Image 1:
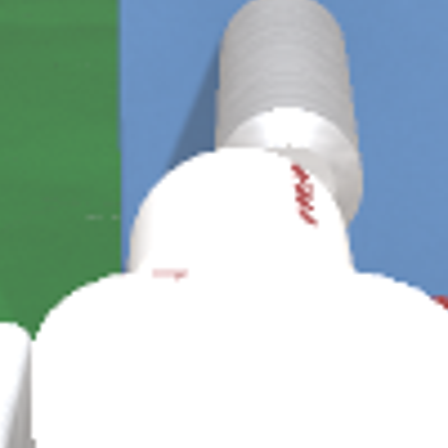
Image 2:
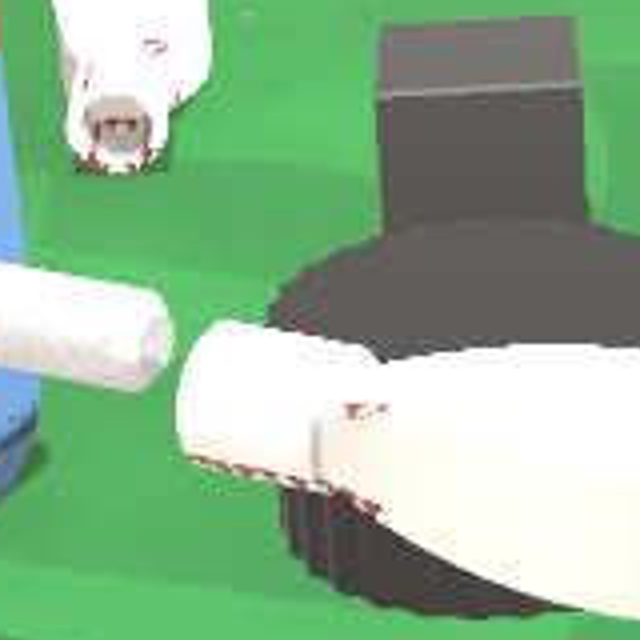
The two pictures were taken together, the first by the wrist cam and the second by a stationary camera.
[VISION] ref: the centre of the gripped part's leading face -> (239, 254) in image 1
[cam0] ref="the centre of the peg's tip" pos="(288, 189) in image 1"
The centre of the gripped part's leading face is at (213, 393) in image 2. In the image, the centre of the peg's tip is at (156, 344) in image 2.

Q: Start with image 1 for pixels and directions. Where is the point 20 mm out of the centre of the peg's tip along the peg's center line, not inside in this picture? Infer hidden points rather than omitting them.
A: (291, 267)
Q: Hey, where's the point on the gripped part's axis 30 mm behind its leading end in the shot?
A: (248, 404)
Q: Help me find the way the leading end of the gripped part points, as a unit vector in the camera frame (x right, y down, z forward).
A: [-0.07, -0.33, 0.94]
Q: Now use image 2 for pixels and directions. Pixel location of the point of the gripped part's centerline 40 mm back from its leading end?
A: (587, 471)
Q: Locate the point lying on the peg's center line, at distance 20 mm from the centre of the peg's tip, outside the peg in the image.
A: (330, 378)
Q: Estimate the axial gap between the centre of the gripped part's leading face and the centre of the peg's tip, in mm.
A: 9 mm
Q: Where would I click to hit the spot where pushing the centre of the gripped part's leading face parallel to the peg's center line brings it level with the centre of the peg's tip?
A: (140, 378)
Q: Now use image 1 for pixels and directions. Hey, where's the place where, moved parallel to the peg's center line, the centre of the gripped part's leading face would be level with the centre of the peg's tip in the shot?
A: (240, 221)
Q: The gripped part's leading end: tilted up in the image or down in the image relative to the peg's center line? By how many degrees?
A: Up, 1°
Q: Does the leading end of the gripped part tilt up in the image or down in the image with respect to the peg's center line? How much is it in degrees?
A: Up, 1°
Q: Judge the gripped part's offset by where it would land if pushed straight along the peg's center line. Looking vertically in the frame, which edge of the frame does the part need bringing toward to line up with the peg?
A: The top edge
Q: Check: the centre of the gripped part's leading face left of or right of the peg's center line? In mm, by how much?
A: Left, 3 mm
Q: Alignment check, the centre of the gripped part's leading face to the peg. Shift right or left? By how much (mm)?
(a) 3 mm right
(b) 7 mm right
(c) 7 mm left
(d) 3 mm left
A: a
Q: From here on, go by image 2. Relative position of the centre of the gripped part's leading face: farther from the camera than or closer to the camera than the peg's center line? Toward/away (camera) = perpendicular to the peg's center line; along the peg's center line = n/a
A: Closer
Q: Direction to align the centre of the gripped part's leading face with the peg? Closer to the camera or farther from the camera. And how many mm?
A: Farther, 2 mm
